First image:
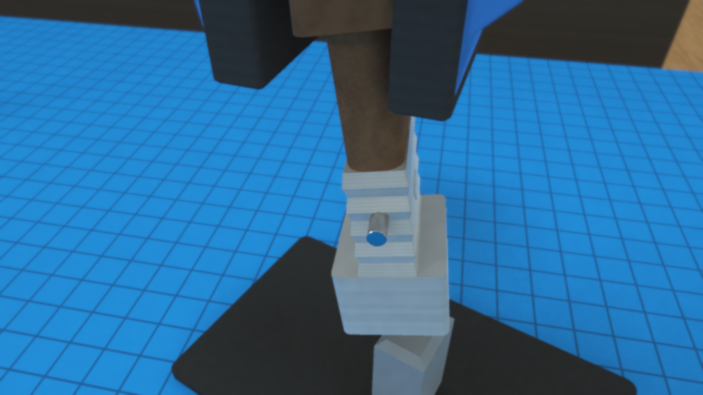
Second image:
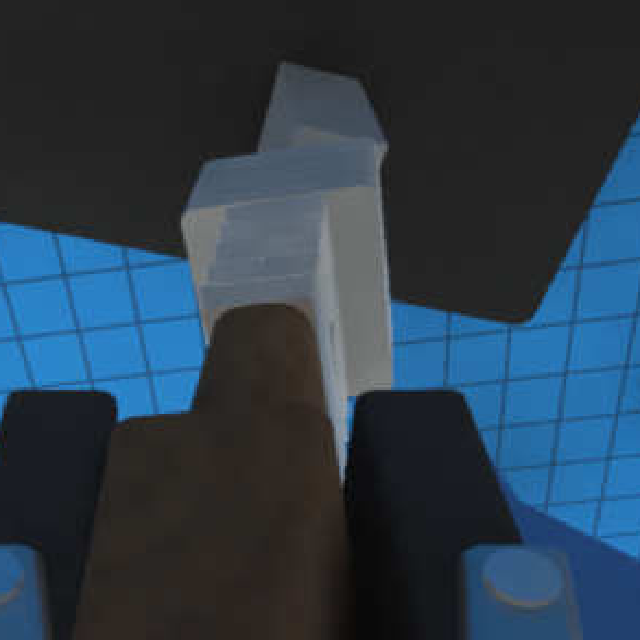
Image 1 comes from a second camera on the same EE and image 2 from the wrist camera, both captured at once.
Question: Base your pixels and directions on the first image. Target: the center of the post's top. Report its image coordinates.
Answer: (415, 327)

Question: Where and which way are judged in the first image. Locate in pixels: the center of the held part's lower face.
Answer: (399, 289)

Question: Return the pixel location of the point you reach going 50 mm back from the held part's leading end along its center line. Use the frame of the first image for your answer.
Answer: (373, 76)

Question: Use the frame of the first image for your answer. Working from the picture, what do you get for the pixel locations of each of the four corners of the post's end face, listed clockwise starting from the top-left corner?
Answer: (412, 300), (444, 315), (420, 356), (386, 339)

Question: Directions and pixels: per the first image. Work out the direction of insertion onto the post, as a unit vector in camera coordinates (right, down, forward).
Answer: [0.00, 0.77, 0.63]

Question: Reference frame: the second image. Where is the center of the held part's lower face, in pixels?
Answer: (299, 248)

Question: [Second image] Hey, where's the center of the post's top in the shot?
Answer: (325, 201)

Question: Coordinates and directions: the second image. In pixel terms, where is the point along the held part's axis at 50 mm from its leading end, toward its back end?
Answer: (264, 480)

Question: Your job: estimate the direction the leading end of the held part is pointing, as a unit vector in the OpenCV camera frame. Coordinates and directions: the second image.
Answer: [0.16, -0.62, 0.77]

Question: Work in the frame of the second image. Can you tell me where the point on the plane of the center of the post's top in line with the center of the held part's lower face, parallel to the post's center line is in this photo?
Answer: (291, 207)

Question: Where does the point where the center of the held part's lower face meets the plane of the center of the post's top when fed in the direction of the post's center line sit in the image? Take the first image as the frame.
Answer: (396, 324)

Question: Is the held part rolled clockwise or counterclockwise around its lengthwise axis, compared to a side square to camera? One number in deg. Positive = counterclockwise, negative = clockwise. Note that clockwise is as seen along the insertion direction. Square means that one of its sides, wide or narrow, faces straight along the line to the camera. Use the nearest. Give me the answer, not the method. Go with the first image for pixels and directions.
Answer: -9

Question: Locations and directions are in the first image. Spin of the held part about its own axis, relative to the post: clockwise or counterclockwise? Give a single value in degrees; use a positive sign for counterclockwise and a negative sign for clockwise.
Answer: 24

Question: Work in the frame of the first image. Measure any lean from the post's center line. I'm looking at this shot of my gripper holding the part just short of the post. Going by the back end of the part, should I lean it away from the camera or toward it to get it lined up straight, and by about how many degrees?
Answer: Toward the camera, 3°

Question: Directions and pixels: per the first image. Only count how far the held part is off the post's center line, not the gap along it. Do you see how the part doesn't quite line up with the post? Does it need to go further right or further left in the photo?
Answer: It needs to go further right.

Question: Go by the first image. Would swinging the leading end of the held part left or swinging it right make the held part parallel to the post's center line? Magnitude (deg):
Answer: left, 9 degrees

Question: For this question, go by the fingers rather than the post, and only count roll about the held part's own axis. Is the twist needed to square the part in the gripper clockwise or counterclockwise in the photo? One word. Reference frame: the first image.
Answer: clockwise

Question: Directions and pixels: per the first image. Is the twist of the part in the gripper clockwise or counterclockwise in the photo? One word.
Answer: counterclockwise
